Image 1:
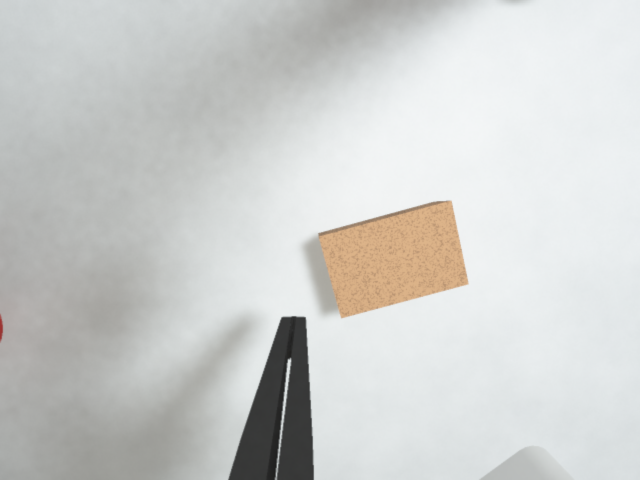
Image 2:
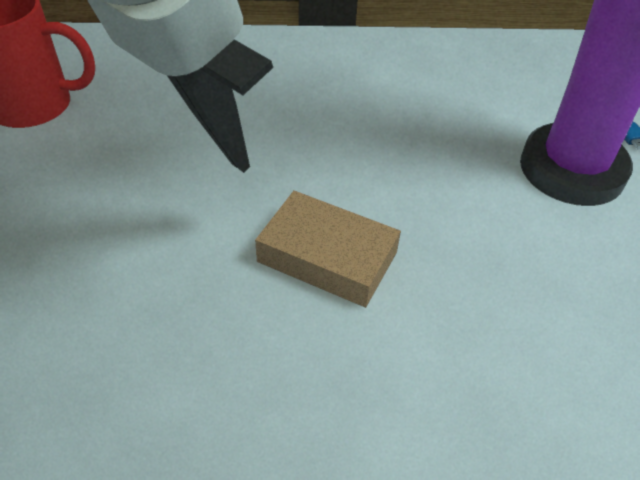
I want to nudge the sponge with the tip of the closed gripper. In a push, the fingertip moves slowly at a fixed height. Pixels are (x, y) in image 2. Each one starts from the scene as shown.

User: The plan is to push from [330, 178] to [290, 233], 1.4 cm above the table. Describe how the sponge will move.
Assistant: It slides, and turns counterclockwise by about 35° (seen from above).

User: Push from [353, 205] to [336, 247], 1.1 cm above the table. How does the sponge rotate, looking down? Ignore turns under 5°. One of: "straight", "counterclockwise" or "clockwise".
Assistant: clockwise

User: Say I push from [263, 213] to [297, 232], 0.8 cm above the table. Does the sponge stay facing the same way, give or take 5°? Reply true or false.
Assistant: true

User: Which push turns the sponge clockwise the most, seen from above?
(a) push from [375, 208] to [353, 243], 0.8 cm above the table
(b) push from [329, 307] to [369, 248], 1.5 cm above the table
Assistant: (a)

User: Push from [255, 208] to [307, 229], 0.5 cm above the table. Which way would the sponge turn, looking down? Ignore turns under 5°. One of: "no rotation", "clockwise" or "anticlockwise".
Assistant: clockwise

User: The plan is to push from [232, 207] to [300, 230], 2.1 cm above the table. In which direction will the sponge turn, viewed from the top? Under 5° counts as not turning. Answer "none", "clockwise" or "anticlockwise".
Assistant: none
